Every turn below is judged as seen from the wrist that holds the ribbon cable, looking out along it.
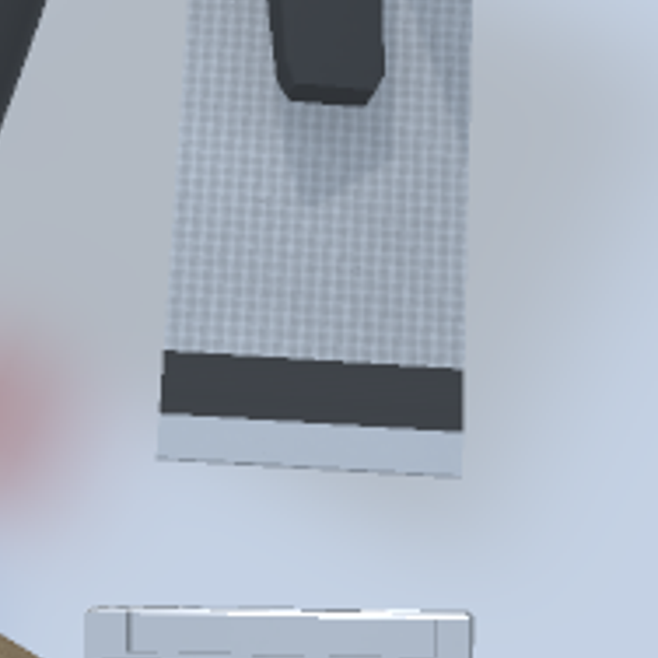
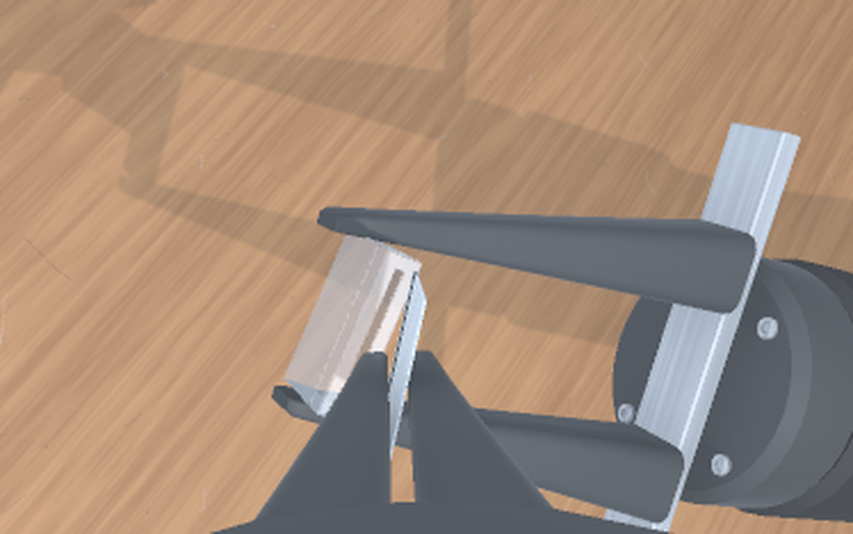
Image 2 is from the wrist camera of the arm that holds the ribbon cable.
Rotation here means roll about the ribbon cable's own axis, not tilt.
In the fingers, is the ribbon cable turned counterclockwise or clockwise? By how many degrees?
clockwise, 14.8°
